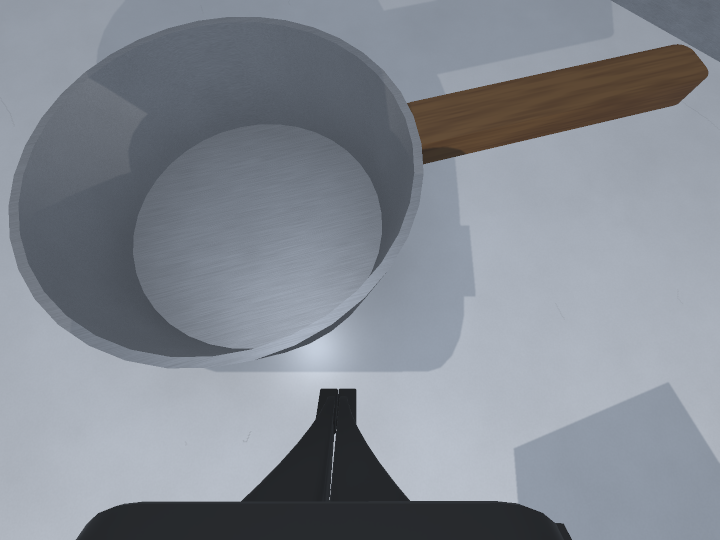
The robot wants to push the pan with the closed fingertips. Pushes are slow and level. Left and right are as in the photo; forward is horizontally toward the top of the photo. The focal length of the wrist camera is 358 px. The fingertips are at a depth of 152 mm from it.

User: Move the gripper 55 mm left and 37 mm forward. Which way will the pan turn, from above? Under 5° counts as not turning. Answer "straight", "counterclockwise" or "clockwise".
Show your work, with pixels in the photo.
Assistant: The push goes from (338, 394) to (221, 308).
In the photo, it goes mostly left.
The center of mass is at (266, 203). Projected to the push's height, it's at (270, 212).
The push's line passes below the center of mass.
Pushing left, below the center of mass, turns it clockwise.
Answer: clockwise
